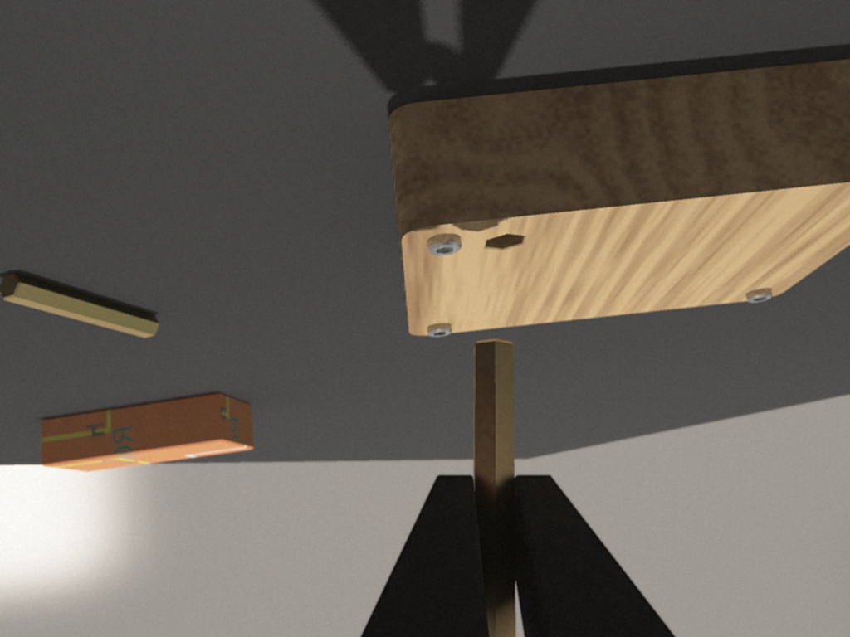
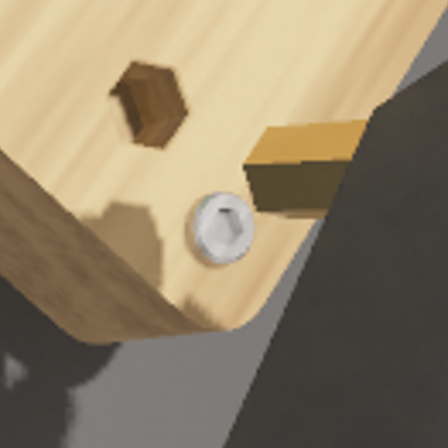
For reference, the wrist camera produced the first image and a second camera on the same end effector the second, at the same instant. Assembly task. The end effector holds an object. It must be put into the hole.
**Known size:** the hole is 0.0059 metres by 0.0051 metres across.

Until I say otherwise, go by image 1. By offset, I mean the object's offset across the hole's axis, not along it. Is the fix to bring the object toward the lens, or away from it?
Away from the lens, 5 mm.
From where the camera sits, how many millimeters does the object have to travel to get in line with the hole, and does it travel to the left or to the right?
3 mm, to the right
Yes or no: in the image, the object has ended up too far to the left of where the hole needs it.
Yes
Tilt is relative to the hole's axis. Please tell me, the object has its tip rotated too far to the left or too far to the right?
Too far to the right.
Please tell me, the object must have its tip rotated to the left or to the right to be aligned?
To the left.
